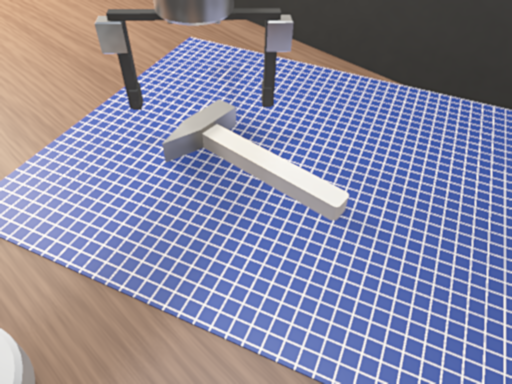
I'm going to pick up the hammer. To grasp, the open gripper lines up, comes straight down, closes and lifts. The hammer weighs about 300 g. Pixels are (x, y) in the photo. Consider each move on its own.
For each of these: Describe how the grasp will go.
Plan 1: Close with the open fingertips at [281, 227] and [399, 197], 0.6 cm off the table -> It slips out as the fingers close.
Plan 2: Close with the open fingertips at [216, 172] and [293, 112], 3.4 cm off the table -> The fingers miss it, and close on air.
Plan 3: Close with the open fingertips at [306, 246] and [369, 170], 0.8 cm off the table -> It swings in the fingers, since they grip too far from its center of mass.
